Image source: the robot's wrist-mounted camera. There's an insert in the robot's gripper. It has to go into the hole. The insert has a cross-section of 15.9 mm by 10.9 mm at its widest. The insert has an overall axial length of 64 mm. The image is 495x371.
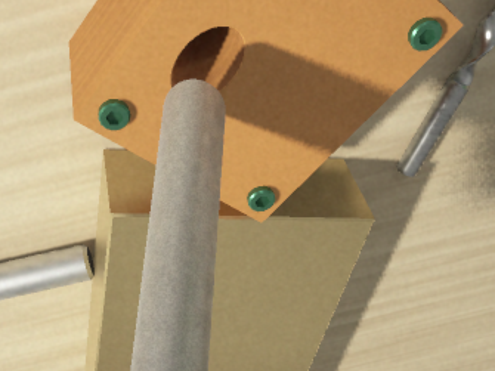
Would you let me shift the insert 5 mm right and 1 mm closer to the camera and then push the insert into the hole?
No. Swing the insert's back end 17.1° right and 12.9° closer to the camera, pivoting on its tip. Turn it 38.5° clockwise, as seen from its back end. Then make that move, and slide it straight in.

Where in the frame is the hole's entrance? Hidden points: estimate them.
(207, 65)

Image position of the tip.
(194, 111)

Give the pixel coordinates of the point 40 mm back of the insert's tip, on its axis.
(174, 319)

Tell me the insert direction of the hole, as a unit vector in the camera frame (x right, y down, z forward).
[-0.15, -0.69, 0.71]

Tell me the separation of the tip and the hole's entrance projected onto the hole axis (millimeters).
11 mm

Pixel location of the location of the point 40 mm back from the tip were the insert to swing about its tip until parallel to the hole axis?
(241, 271)
